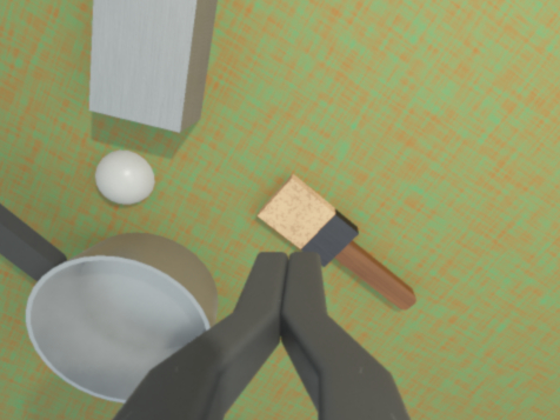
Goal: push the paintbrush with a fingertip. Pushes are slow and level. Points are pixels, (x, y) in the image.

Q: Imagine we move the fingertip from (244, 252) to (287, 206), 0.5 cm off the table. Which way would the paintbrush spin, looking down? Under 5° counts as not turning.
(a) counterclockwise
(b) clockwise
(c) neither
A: b
